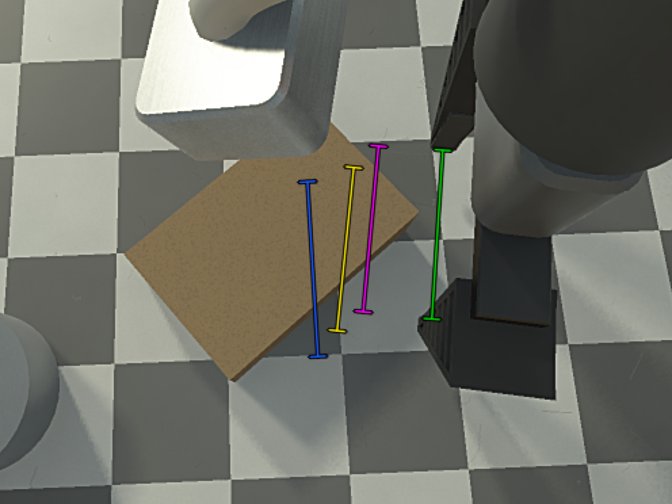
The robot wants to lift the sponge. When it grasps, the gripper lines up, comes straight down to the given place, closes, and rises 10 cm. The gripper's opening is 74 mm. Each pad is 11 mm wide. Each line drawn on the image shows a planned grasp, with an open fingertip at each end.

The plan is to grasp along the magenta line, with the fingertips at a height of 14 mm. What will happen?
It slips out as the fingers close.
